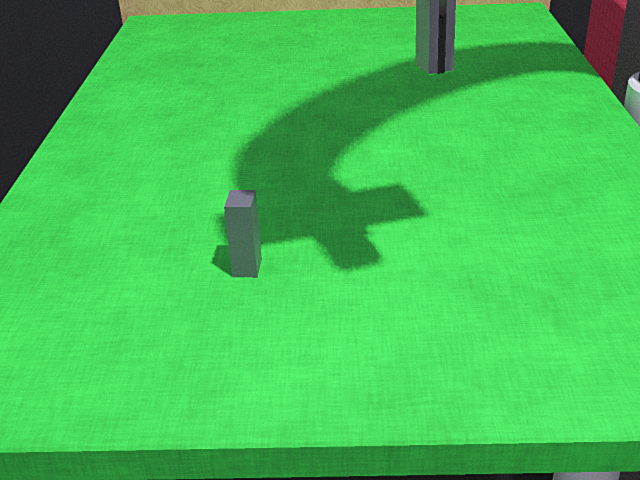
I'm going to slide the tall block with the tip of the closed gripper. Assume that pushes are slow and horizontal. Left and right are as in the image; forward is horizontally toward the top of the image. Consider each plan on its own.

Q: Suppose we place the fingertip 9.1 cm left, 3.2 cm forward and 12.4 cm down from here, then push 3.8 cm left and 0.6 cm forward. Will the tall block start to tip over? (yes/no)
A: yes

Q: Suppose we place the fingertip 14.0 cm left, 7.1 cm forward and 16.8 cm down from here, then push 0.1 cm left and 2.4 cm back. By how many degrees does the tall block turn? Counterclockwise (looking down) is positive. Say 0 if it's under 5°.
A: 24

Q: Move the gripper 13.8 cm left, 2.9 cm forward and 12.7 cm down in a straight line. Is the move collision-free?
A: No.
